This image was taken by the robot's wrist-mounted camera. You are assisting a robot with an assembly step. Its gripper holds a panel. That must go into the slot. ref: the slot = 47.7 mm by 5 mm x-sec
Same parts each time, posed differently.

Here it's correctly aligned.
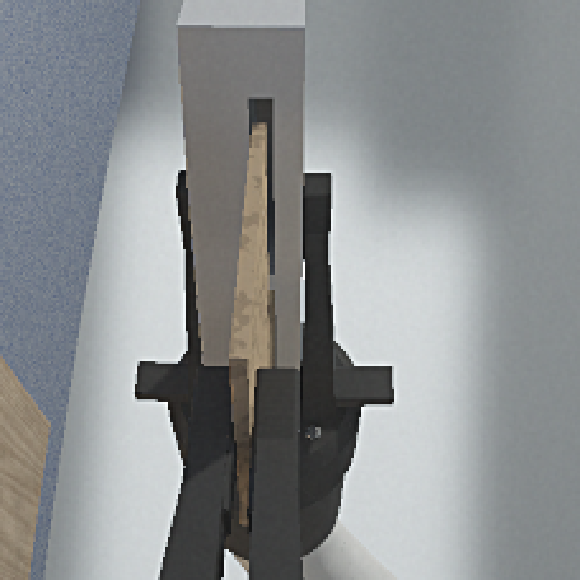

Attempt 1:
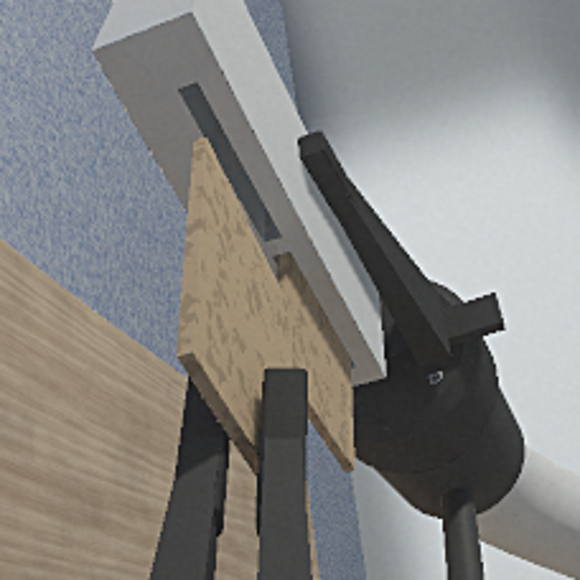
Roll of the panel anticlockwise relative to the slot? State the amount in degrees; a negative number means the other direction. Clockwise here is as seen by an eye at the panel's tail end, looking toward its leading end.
-2.6

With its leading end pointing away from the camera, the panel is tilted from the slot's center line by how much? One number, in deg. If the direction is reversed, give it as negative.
3.9

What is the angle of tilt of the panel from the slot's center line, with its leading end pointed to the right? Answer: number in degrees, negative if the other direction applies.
-3.5

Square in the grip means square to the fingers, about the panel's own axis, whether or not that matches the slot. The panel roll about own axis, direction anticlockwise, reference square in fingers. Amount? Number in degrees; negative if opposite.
20.5
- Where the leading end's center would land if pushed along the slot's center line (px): [249, 161]

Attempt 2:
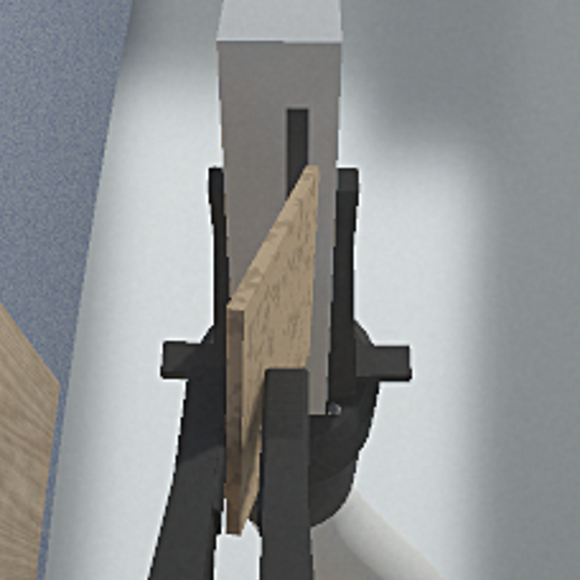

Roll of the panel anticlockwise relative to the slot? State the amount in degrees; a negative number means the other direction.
0.0

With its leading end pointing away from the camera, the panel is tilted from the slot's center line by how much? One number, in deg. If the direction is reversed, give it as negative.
18.4

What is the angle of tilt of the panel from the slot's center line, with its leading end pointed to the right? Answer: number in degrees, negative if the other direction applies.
10.9

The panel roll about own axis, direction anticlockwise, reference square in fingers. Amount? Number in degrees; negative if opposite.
-1.8
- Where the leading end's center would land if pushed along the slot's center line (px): [308, 216]

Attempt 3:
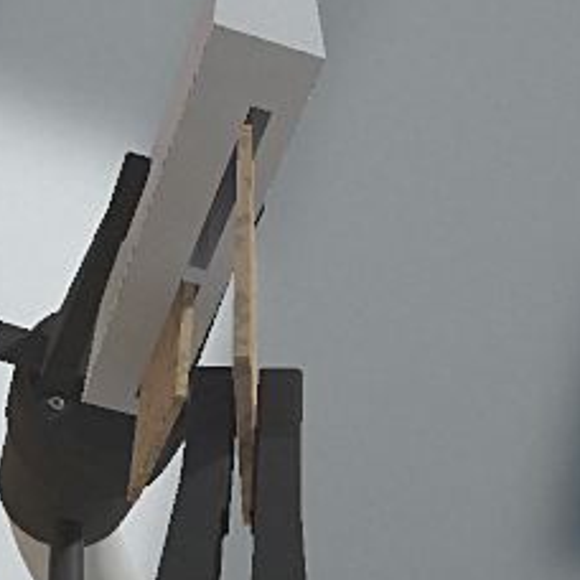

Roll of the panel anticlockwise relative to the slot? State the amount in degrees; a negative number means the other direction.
20.2

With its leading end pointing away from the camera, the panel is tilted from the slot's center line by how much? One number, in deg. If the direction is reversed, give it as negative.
-1.2

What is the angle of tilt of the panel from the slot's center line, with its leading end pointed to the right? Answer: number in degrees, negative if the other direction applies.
0.1

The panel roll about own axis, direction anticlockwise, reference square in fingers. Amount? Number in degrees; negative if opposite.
0.0
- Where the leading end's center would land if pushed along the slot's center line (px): [247, 169]

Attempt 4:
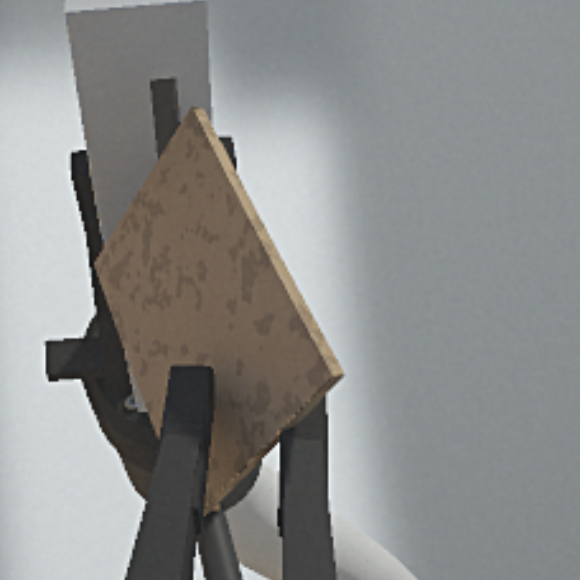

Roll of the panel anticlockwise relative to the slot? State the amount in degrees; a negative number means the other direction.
-31.3

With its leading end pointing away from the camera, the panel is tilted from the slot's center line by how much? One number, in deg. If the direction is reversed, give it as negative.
-6.5

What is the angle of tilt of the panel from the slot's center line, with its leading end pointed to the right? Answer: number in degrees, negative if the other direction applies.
-13.0

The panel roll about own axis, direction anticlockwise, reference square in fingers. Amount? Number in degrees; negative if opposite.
-34.2
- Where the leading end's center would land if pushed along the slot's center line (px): [143, 183]

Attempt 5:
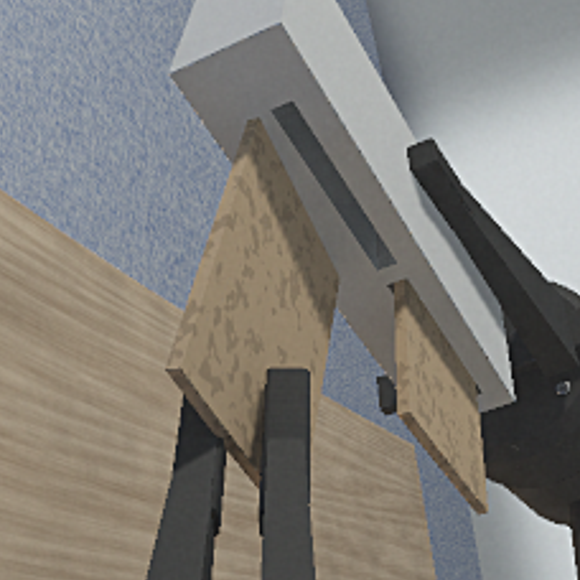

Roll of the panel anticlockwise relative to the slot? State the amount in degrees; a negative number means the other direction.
-7.3

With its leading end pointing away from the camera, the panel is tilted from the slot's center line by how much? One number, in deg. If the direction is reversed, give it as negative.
-2.8

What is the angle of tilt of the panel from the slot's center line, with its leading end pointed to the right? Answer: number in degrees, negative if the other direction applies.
4.9

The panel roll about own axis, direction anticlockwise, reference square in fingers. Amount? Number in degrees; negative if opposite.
22.1
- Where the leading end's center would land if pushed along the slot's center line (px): [297, 197]

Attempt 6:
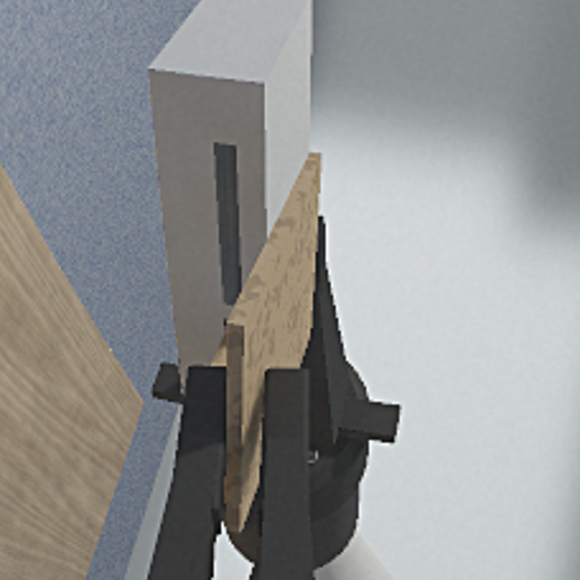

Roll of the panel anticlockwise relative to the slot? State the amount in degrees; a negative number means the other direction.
0.0

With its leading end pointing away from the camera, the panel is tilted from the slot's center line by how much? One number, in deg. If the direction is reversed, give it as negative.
10.1

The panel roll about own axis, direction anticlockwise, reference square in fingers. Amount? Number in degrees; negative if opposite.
-2.1
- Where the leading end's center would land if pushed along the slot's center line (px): [316, 229]

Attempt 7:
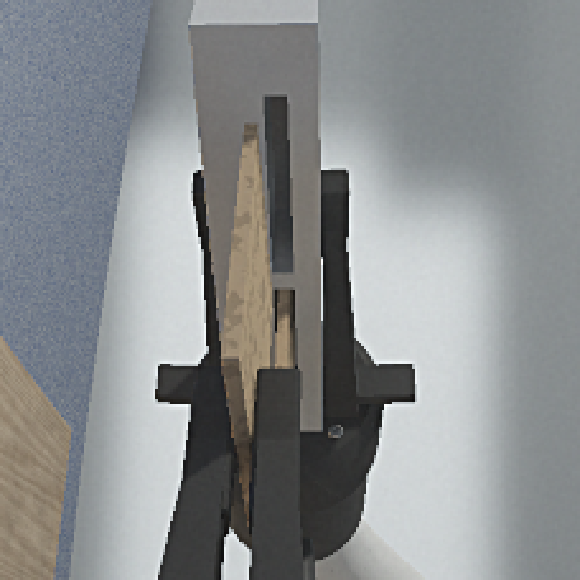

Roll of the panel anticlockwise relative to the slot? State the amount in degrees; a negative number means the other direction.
1.4

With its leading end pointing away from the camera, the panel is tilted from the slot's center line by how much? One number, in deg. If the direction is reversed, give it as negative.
0.0

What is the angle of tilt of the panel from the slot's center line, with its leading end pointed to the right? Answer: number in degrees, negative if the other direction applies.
-0.3

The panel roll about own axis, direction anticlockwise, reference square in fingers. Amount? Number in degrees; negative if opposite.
3.1
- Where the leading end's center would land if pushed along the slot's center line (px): [260, 194]
